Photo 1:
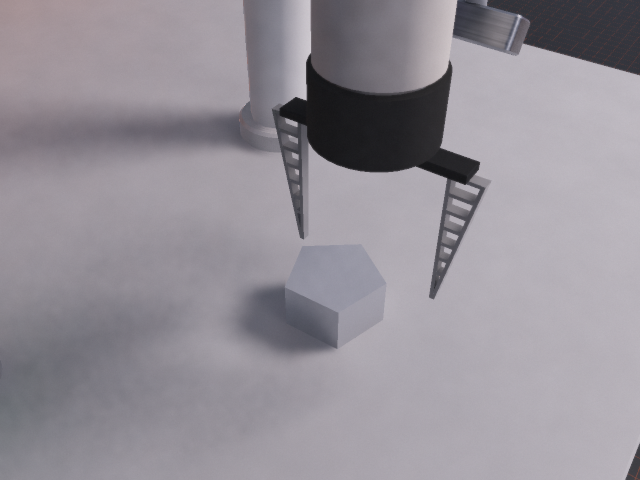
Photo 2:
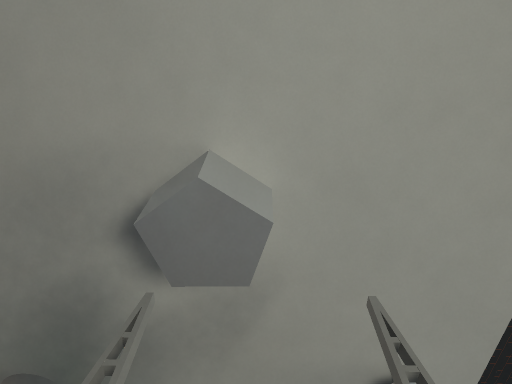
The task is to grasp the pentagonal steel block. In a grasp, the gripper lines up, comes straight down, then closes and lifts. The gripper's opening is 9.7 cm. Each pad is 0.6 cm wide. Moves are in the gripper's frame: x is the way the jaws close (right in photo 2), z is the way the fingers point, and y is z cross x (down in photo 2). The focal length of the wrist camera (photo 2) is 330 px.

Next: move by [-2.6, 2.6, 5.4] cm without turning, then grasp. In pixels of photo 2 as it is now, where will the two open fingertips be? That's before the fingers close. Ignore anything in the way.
[143, 264] and [295, 266]

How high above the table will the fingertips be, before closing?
1.6 cm

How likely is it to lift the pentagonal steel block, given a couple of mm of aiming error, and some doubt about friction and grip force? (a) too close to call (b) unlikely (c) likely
b

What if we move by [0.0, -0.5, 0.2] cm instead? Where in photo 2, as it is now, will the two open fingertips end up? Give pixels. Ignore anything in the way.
[154, 285] and [367, 289]

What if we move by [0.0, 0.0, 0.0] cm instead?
[154, 296] and [367, 300]
